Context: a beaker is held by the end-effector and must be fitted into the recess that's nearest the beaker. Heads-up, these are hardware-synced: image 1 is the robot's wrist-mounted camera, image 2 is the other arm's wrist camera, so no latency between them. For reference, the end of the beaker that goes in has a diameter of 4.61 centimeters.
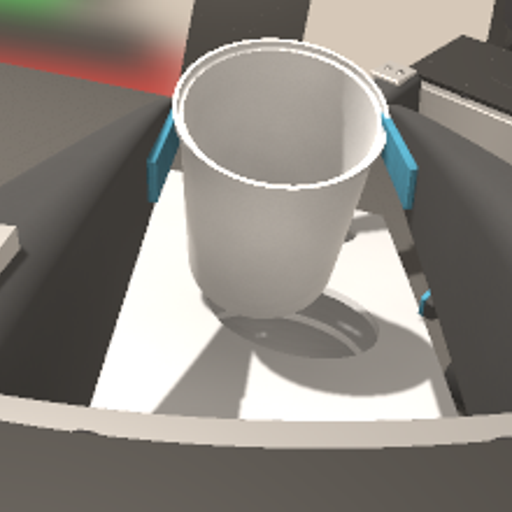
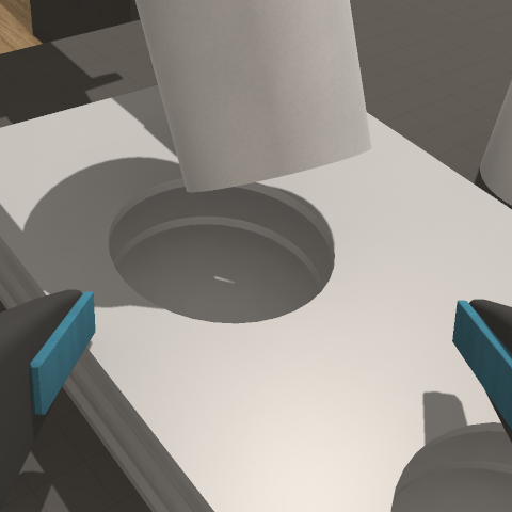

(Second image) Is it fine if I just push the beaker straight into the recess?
Not yet. Tilt the beaker's upper end 21° right and 29° towards the camera, pivoting on its leading end. Shift the beaker 11 mm left and 10 mm towards the camera. Then push it straight in.
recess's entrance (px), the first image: (294, 311)
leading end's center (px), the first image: (261, 254)
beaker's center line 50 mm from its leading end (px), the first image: (276, 146)
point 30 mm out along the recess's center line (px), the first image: (316, 226)
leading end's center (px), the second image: (277, 168)
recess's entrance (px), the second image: (222, 242)
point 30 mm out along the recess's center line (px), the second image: (234, 138)
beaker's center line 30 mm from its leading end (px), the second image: (250, 42)
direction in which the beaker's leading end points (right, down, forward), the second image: [0.23, 0.94, 0.25]
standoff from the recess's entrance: 17 mm
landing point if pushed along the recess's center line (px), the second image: (267, 223)
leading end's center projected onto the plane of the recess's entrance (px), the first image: (250, 302)
